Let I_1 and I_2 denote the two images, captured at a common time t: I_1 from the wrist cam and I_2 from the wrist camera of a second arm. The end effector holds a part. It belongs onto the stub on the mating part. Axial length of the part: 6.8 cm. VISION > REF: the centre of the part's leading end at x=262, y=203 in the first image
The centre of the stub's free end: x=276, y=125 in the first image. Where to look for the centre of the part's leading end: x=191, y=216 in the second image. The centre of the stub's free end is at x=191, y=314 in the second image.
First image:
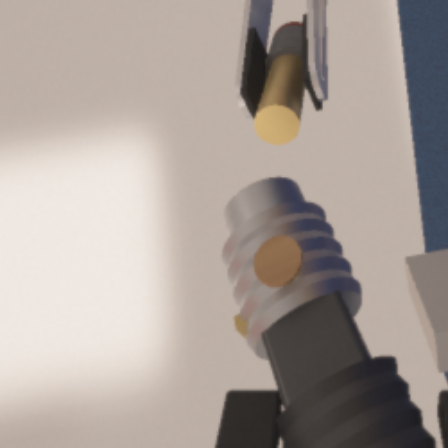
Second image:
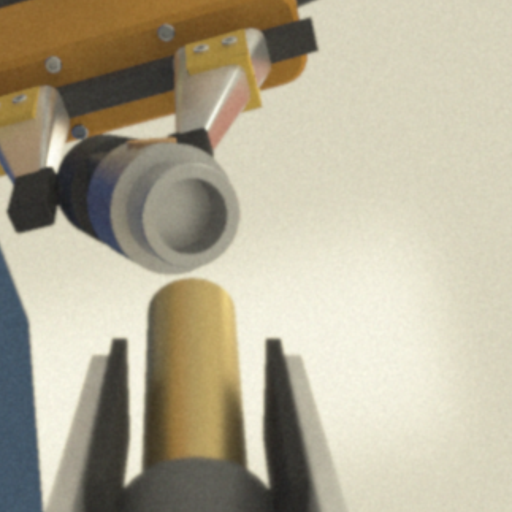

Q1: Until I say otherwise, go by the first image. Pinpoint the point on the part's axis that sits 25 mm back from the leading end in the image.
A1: x=297, y=292
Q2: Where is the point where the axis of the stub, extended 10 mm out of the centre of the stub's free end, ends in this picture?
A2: x=273, y=142
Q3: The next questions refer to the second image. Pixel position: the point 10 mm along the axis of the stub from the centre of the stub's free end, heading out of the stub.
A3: x=190, y=278
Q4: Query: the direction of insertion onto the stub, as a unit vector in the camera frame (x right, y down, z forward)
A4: [0.02, 0.62, -0.78]
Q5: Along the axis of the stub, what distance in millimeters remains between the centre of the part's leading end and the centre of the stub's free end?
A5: 34.7 mm
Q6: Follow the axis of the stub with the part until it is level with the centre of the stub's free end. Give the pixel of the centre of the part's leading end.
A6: x=194, y=326
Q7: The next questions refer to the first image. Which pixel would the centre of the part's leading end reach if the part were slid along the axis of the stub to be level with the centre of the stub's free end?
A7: x=277, y=132
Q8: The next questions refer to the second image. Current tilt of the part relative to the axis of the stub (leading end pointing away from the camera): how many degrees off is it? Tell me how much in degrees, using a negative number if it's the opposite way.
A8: -24
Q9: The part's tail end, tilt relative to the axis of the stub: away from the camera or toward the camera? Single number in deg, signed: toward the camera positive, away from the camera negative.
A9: -24
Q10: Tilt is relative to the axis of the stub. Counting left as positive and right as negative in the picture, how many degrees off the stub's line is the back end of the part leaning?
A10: 19°
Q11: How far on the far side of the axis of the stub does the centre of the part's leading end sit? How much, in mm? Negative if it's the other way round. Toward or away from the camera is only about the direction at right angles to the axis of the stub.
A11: 2.7
